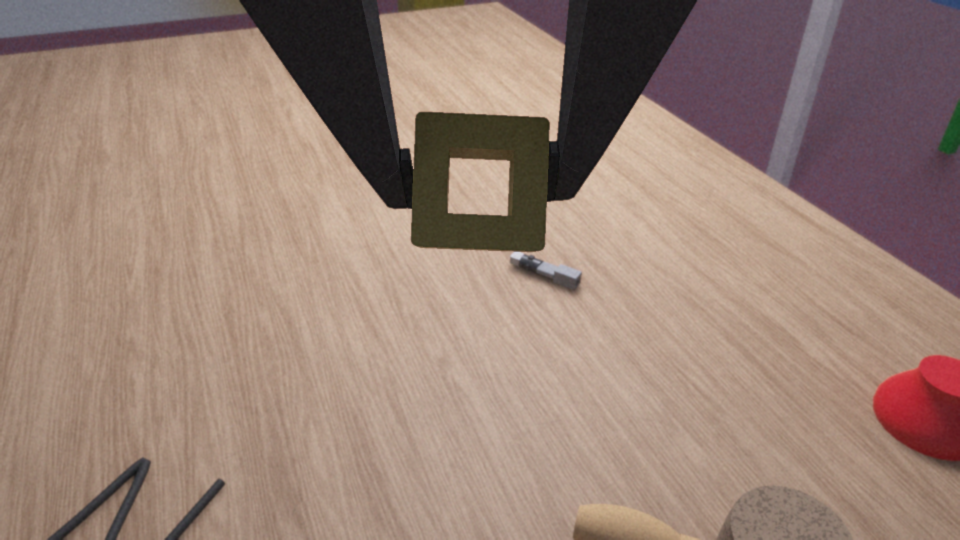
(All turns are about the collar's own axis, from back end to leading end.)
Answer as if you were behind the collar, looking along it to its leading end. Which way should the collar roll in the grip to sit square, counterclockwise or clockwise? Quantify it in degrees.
5° counterclockwise
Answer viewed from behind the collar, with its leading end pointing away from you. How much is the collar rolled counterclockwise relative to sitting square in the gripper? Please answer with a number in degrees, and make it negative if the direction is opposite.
-5
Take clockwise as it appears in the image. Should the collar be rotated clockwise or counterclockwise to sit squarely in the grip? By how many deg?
5° counterclockwise
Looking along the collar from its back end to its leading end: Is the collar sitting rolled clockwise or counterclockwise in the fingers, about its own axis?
clockwise
